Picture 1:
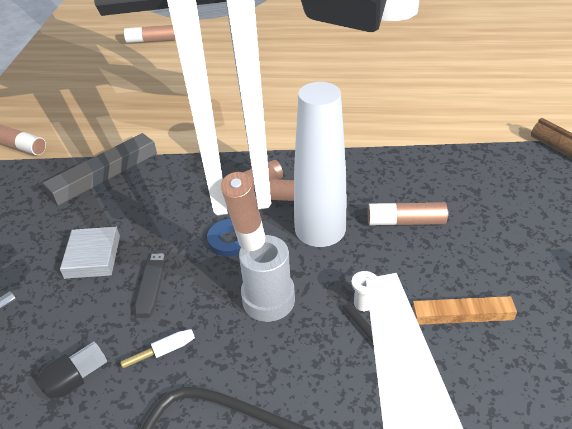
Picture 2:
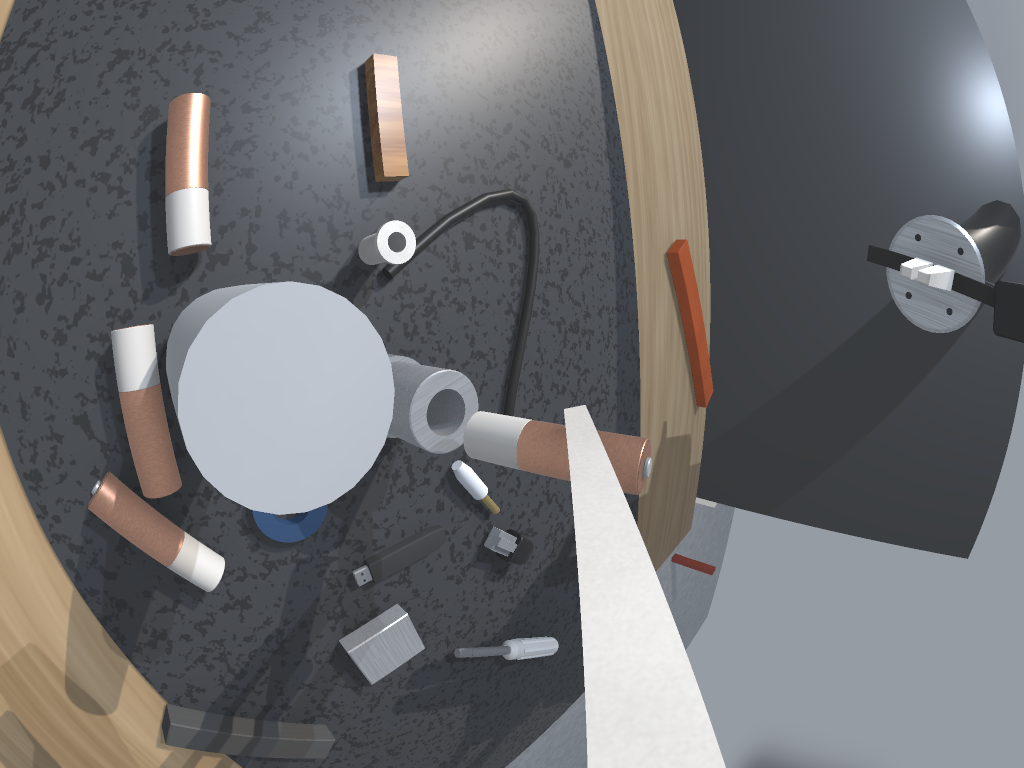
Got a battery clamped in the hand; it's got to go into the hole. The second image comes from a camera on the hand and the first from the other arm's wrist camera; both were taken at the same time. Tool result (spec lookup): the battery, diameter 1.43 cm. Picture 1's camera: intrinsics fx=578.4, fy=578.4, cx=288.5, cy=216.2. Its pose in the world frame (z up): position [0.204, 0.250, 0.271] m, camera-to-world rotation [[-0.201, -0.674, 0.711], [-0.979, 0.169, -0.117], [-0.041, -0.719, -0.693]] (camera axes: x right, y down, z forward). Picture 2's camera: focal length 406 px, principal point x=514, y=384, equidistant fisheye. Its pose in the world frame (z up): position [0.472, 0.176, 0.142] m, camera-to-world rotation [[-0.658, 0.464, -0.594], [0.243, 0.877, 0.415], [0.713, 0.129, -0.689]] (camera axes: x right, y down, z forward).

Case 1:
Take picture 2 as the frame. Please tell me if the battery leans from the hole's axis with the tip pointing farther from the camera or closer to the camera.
Closer
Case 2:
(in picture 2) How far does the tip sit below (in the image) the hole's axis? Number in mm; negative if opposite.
3.5
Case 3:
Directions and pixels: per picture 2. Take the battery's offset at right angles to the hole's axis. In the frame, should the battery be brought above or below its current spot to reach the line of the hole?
Above
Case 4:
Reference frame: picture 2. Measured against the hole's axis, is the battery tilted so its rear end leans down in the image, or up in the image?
Up
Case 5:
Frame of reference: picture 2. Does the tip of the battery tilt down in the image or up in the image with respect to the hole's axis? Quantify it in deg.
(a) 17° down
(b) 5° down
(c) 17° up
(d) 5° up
b
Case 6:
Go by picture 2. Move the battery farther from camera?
No
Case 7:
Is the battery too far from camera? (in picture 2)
Yes
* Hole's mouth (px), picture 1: x=263, y=252
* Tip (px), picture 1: x=252, y=239
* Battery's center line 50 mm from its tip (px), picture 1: x=236, y=184
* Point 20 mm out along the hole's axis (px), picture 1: x=261, y=226
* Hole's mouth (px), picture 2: x=446, y=412
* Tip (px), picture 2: x=477, y=434
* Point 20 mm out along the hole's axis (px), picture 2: x=489, y=425
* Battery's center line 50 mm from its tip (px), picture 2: x=644, y=467
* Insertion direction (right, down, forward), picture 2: [-0.71, -0.13, 0.69]
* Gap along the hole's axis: 11.8 mm
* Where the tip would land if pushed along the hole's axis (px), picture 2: x=453, y=426
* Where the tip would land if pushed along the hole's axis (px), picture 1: x=253, y=254
